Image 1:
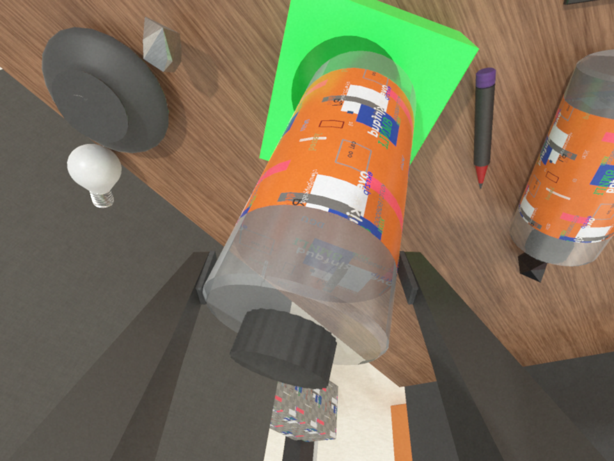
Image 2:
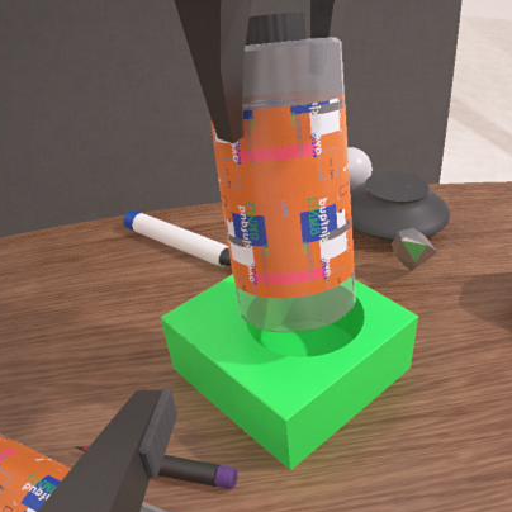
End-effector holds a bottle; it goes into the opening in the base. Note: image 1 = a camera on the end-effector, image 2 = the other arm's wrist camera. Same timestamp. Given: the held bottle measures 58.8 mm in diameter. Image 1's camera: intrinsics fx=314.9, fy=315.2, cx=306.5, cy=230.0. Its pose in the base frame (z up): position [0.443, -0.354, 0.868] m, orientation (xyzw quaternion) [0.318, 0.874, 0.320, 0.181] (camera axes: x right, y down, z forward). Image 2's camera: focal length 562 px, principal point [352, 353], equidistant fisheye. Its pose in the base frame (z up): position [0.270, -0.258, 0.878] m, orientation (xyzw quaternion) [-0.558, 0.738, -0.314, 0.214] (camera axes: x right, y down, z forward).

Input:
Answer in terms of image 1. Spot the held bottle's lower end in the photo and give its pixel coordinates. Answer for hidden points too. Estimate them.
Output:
[359, 106]
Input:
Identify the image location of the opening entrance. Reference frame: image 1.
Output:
[345, 98]
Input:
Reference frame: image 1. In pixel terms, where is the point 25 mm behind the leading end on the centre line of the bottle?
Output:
[351, 134]
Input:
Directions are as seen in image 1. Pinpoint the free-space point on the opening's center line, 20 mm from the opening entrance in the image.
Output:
[344, 112]
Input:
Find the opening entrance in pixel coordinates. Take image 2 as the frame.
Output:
[305, 314]
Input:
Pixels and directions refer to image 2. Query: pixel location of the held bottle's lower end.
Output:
[297, 304]
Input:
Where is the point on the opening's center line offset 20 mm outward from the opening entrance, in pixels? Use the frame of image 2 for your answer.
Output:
[304, 284]
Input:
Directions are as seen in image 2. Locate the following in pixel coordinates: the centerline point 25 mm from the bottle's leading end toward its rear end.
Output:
[292, 259]
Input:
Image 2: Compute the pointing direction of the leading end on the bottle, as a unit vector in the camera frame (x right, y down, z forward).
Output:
[0.05, 0.84, 0.54]
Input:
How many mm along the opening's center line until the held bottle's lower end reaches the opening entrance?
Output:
13 mm
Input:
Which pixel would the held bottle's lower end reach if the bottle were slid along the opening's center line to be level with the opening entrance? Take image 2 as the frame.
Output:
[298, 324]
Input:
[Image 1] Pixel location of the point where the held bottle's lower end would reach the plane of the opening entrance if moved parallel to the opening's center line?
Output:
[359, 97]
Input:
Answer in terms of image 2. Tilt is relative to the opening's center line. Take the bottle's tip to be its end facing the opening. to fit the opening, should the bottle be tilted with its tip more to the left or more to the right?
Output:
left
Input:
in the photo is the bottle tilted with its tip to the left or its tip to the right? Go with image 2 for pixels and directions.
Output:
right
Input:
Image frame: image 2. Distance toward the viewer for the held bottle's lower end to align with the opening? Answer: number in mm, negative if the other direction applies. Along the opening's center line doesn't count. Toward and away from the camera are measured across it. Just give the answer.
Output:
-7
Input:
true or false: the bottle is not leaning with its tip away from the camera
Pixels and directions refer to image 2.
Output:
true
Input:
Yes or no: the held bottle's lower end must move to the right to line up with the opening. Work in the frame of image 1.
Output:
No
